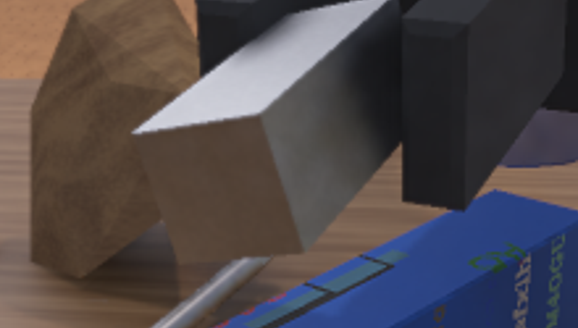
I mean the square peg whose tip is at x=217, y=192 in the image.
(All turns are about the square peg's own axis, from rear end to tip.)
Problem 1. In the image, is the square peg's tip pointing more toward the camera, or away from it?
toward
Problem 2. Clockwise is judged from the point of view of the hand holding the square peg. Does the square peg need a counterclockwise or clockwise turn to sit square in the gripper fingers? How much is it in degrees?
counterclockwise, 16°
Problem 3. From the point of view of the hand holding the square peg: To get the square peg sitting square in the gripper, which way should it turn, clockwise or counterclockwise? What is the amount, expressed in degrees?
counterclockwise, 16°
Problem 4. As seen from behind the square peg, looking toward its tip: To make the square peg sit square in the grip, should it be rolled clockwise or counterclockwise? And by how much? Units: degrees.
counterclockwise, 16°
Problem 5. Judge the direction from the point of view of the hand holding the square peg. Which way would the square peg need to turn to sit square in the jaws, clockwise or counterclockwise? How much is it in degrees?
counterclockwise, 16°
